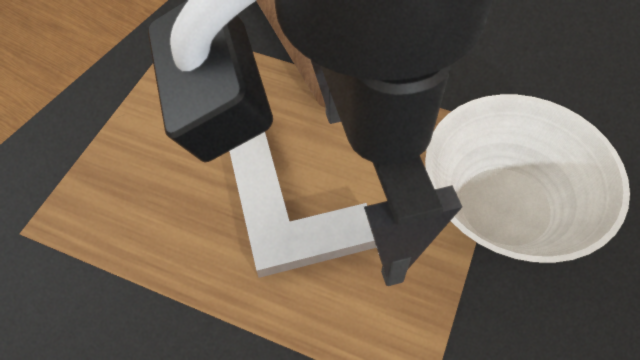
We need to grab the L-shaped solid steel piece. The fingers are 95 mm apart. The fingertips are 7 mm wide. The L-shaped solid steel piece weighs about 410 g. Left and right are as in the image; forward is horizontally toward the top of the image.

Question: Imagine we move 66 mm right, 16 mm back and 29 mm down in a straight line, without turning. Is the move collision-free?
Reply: No.
